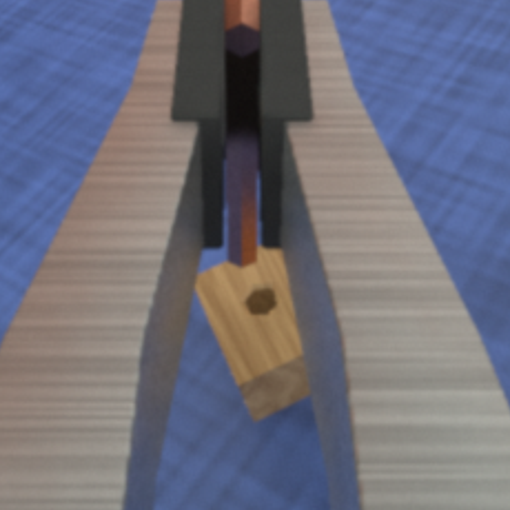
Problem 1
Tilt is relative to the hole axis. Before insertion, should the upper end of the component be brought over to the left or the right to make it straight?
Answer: left
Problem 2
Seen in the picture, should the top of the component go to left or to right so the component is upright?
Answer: left
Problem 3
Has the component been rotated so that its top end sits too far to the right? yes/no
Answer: yes
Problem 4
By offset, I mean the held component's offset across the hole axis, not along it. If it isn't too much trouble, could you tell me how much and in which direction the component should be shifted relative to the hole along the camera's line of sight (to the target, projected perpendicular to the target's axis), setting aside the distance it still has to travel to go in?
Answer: 4 mm toward the camera
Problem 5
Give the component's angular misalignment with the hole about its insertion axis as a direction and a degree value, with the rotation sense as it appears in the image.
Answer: clockwise 20 deg
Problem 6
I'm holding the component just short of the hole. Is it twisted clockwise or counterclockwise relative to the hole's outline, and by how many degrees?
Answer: Clockwise, 20 degrees.
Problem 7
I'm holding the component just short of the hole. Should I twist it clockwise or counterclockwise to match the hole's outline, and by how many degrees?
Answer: Counterclockwise, 20 degrees.
